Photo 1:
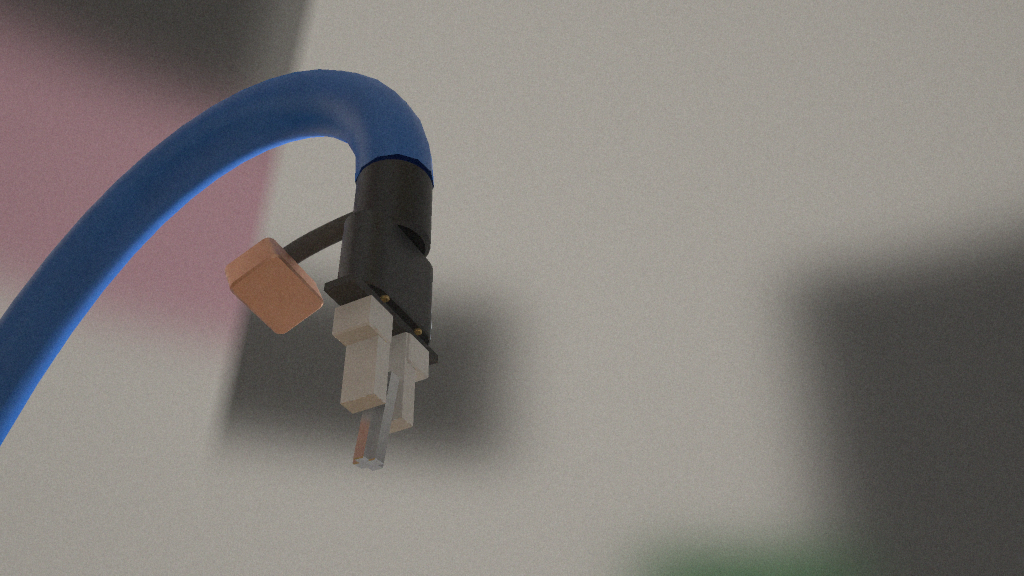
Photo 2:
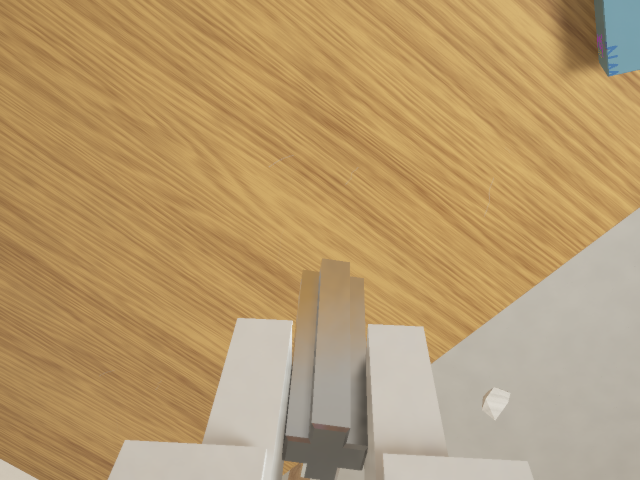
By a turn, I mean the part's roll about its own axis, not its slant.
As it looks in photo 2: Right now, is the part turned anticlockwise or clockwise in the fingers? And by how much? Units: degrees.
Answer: Clockwise, 7 deg
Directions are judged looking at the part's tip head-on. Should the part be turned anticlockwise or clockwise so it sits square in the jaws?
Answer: Clockwise
